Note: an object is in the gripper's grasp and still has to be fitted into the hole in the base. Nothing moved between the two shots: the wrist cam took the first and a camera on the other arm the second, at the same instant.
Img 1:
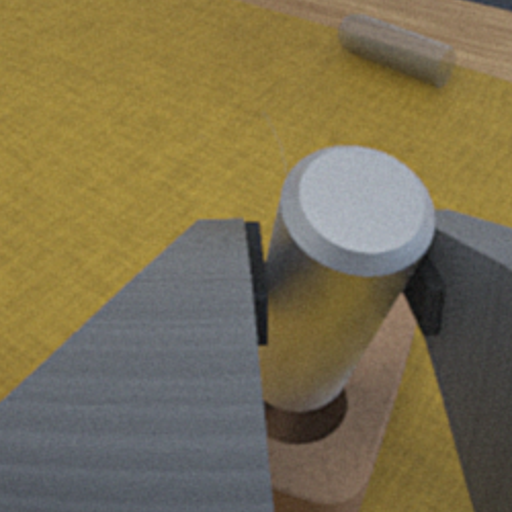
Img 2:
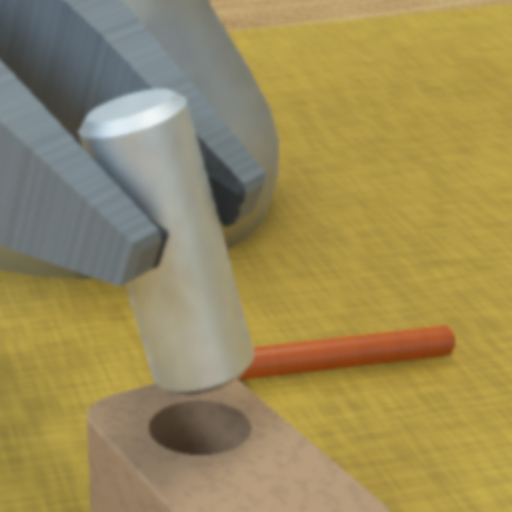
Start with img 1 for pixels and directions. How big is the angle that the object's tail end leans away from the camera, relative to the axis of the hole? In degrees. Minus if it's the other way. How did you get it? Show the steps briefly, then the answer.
Bottom at x=294, y=365
30 mm back along its center line: x=335, y=266
If it were straight, that would be at x=304, y=217
The difference has a component of 40.9 px towards the camera
At about 5.88 px/mm, that's 40.9 / 5.88 = 7.0 mm
Its tail end leans asin(7.0 / 30) = 13° that way, so its bottom points away from the camera
So: -13
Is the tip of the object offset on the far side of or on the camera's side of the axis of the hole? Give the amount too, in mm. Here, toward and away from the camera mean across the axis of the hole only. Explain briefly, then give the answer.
Img 1: bottom at x=294, y=365, hole at x=297, y=401
Img 2: bottom at x=206, y=374, hole at x=199, y=427
Let g be the gap along the axis, d the offset away from img 1's camera, and s the offset to the right in img 1
s ≈ -0.9 mm
In img 1 it looks 5.5 mm out along the axis: 0.55 g + 0.84 d + 0.01 s = 5.5
In img 2 it looks 8.1 mm out along the axis: 0.85 g - 0.38 d - 0.38 s = 8.1
Solving: g = 9.3 mm, d = 0.5 mm
So: Far side, 0.5 mm
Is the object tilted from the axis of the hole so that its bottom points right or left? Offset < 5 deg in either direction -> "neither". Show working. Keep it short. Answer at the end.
Bottom at x=294, y=365
30 mm back along its center line: x=335, y=266
If it were straight, that would be at x=304, y=217
The difference has a component of 33.5 px right
At about 8.56 px/mm, that's 33.5 / 8.56 = 3.9 mm
Its tail end leans asin(3.9 / 30) = 7° that way, so its bottom points left
So: Left
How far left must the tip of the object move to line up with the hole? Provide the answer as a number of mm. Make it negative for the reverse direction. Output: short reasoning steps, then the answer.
Bottom at x=294, y=365, hole at x=297, y=401
Gap along the axis ≈ 9.4 mm
Pushed straight in, it lands at x=292, y=399
Its miss has a component of 5.5 px left
Scale that way ≈ 6.29 px/mm
Offset = 5.5 / 6.29 = 0.9 mm
So: -0.9
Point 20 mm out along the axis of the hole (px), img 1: x=304, y=323
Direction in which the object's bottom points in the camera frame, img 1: [-0.08, 0.69, 0.72]
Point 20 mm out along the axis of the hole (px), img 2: x=200, y=314
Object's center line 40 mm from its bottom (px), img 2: x=136, y=129
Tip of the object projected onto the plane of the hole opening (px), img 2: x=205, y=426
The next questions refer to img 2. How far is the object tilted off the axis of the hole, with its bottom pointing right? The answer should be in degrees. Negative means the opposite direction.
15
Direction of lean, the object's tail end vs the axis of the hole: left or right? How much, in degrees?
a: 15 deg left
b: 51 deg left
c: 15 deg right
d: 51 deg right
a
